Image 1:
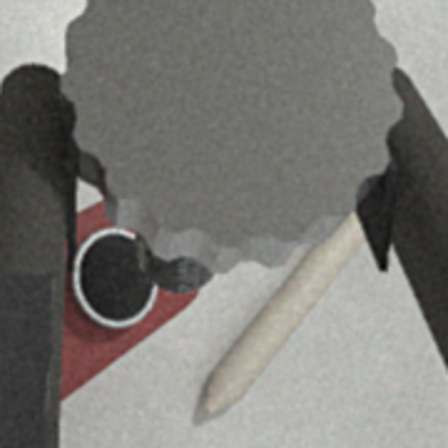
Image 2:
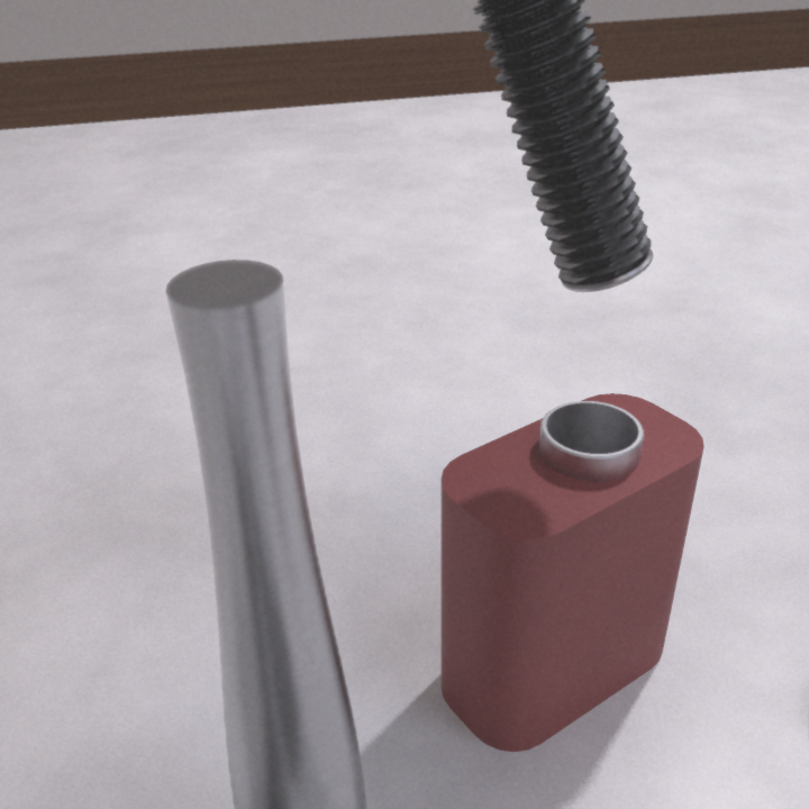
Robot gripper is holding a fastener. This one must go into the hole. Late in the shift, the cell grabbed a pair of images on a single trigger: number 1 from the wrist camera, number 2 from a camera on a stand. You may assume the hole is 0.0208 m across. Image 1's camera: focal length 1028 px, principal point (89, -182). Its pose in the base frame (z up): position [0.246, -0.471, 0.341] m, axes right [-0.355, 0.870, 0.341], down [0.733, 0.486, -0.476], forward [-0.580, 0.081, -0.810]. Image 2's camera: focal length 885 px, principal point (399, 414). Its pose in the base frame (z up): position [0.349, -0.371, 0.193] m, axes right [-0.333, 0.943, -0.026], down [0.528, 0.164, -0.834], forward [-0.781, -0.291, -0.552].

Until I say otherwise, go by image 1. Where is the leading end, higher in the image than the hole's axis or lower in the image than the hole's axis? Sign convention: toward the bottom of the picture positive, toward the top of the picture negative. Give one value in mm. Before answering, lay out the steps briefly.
Leading end at (178, 248), hole at (116, 276)
Gap along the axis ≈ 38.2 mm
Pushed straight in, it lands at (116, 268)
Its miss has a component of 7.4 px toward the top of the picture
Scale that way ≈ 4.28 px/mm
Offset = 7.4 / 4.28 = 1.7 mm
Final answer: -1.7

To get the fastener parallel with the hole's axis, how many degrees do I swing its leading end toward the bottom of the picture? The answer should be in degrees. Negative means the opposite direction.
-11

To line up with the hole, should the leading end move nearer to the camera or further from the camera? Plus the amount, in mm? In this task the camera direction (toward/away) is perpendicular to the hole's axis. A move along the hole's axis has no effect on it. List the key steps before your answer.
Image 1: leading end at (178, 248), hole at (116, 276)
Image 2: leading end at (607, 270), hole at (592, 427)
Let g be the gap along the axis, d the offset away from image 1's camera, and s the offset downward in image 1
s ≈ -1.7 mm
In image 1 it looks 14.9 mm out along the axis: 0.38 g + 0.93 d + 0.01 s = 14.9
In image 2 it looks 32.7 mm out along the axis: 0.83 g + 0.31 d - 0.46 s = 32.7
Solving: g = 38.3 mm, d = 0.4 mm
Final answer: Nearer, 0.4 mm

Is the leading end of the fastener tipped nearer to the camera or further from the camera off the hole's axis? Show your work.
Leading end at (178, 248)
50 mm back along its center line: (196, 183)
If it were straight, that would be at (288, 211)
The difference has a component of 69.8 px nearer to the camera
At about 4.7 px/mm, that's 69.8 / 4.7 = 14.9 mm
Its rear end leans asin(14.9 / 50) = 17° that way, so its leading end points further from the camera
Final answer: Further
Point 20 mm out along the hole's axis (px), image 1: (147, 266)
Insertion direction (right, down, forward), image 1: [-0.34, 0.48, 0.81]
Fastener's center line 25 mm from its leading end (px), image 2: (573, 156)
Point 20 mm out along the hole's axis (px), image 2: (600, 351)
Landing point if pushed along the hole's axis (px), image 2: (590, 423)

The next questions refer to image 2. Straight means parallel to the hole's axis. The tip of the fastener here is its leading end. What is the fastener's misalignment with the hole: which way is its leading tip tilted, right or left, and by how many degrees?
Right, 21 degrees

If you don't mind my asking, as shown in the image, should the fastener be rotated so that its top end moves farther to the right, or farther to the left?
Its top end should move 21° farther to the right.

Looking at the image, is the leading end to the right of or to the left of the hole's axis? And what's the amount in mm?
Left, 0.6 mm

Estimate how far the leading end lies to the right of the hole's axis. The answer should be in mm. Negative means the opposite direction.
-0.6
